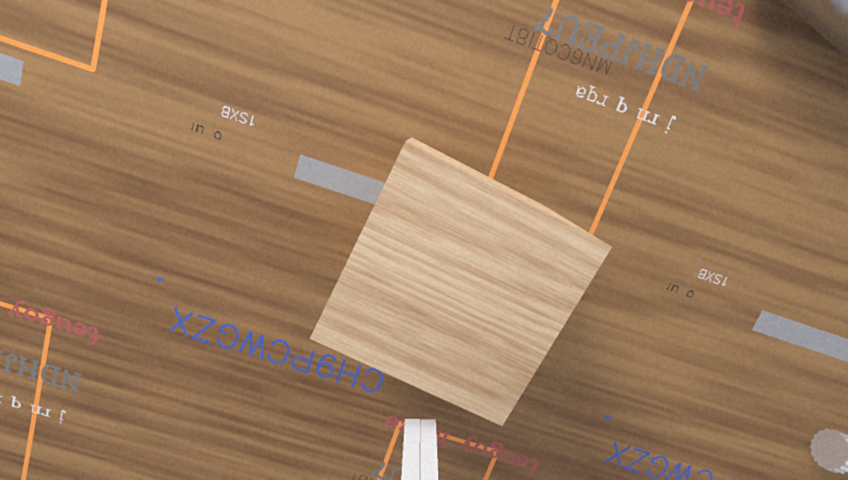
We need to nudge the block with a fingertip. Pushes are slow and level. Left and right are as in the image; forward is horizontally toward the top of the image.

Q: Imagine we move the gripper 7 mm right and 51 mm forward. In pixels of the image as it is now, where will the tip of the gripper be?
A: (448, 267)

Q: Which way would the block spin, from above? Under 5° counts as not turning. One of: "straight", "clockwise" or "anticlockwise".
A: straight
